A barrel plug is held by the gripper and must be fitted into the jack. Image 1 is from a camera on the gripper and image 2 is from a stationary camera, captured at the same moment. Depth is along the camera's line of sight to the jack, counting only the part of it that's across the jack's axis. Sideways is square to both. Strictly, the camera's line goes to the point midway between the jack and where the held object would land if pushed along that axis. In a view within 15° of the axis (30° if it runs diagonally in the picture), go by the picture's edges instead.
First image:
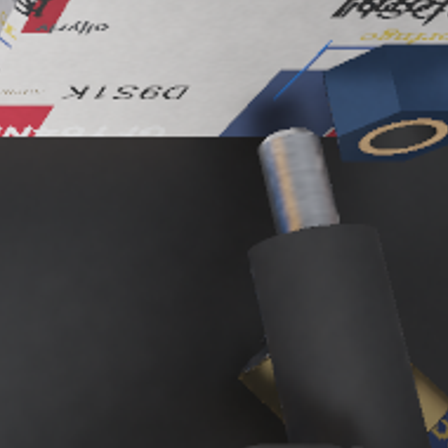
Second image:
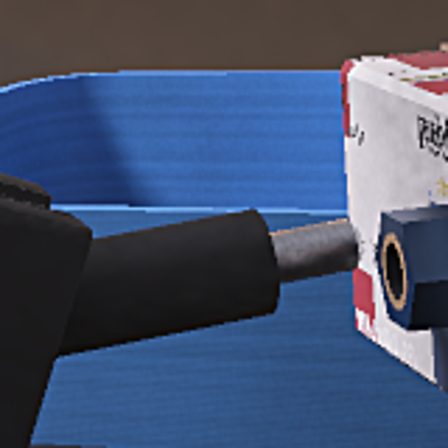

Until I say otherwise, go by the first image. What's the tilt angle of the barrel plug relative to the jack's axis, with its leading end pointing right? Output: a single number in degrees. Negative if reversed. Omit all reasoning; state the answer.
-1
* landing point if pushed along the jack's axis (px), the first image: (286, 133)
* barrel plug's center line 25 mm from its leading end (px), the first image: (344, 387)

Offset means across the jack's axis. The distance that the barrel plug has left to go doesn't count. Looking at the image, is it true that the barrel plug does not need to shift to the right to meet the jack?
No

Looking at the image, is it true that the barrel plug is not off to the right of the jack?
Yes
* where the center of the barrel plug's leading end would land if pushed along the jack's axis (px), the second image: (359, 242)
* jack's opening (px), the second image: (394, 271)

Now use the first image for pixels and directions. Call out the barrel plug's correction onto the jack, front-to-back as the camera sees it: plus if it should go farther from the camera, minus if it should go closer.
+6.8 mm
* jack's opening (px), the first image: (403, 137)
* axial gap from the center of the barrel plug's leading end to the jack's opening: 0.3 mm
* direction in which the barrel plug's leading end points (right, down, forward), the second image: [0.94, -0.10, 0.32]
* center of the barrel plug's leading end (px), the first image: (286, 136)

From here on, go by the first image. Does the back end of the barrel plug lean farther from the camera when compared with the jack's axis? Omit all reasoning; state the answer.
yes

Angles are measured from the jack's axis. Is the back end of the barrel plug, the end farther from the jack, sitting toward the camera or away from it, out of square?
Away from it
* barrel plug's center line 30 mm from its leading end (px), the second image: (91, 294)
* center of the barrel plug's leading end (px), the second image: (356, 242)

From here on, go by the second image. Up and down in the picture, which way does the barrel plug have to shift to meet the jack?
Down
